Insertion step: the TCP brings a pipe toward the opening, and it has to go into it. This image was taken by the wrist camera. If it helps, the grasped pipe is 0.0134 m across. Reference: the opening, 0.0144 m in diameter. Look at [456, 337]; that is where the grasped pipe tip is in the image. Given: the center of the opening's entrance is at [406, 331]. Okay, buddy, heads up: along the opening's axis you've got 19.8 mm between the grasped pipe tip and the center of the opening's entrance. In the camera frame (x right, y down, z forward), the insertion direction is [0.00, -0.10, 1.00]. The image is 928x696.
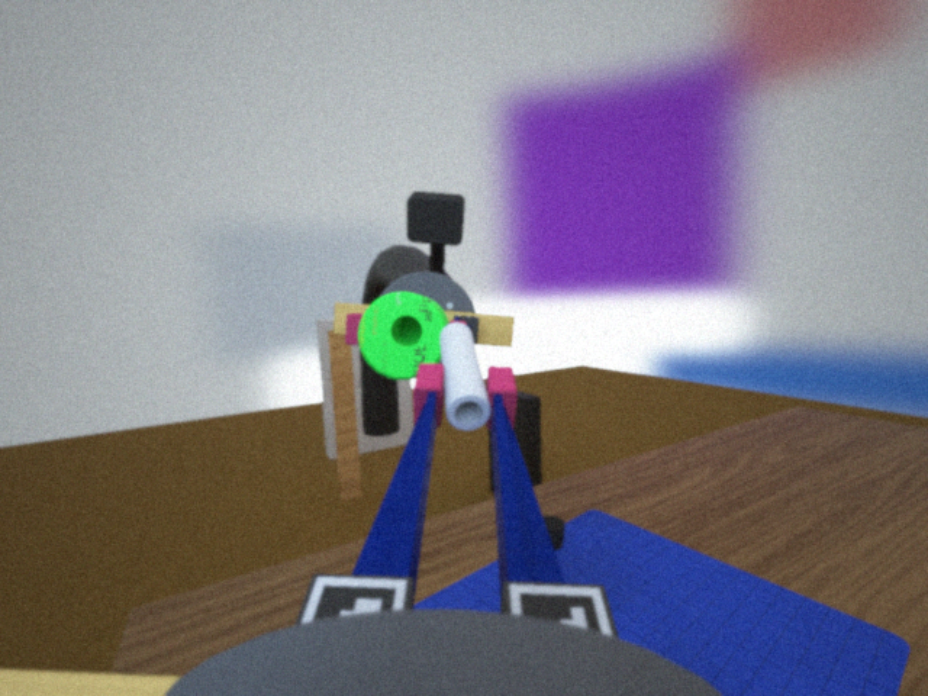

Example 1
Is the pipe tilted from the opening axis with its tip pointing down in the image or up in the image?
up

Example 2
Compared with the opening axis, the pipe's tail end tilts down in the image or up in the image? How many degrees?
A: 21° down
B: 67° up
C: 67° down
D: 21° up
A

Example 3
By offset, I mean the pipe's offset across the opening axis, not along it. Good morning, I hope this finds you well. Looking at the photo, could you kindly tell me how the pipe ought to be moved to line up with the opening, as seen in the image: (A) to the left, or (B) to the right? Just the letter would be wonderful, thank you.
A

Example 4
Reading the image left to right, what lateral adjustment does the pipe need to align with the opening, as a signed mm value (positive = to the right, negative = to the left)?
-23 mm

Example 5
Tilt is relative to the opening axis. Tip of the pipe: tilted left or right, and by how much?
Left by 5°

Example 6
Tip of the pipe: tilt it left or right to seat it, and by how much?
Right by 5°

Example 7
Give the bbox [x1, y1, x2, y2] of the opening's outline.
[390, 315, 422, 346]

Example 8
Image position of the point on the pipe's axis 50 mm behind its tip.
[467, 407]

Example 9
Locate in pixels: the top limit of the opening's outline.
[406, 315]

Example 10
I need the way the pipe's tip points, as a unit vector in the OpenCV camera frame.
[-0.09, -0.45, 0.89]

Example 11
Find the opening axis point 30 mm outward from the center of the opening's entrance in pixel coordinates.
[396, 335]

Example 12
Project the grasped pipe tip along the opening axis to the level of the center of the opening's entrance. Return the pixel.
[456, 334]

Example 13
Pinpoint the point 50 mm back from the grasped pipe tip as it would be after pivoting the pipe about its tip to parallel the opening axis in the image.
[452, 350]
